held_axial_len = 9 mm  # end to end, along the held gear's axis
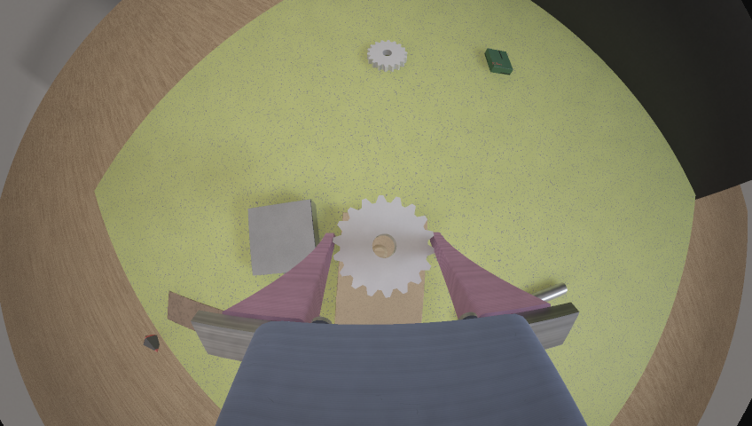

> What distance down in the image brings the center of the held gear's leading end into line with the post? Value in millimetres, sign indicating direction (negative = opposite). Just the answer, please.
+1.5

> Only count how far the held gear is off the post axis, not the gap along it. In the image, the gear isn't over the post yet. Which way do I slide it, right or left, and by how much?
Left, 1.0 mm

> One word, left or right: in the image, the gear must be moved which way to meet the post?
left

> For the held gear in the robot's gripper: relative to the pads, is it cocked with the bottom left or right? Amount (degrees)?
left, 1.0°

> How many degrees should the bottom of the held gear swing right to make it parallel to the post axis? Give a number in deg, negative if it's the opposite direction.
+1.0

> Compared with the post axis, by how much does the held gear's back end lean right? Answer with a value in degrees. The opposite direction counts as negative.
+1.0

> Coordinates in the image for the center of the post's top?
[379, 252]

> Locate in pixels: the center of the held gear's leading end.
[383, 246]

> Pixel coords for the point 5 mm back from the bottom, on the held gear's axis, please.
[383, 246]

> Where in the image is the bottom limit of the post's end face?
[379, 257]

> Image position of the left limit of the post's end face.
[373, 252]

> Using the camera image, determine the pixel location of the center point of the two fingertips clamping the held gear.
[382, 237]

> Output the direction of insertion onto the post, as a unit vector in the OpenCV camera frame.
[0.00, 0.20, 0.98]

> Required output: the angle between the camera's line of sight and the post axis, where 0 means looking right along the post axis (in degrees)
2.8°

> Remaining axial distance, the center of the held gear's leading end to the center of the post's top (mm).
Unclear from nearly end-on: roughly 17 to 34 mm. A look from the side would settle it.

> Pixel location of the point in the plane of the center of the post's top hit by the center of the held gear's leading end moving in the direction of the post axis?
[380, 250]

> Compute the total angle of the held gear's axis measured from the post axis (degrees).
1.4°
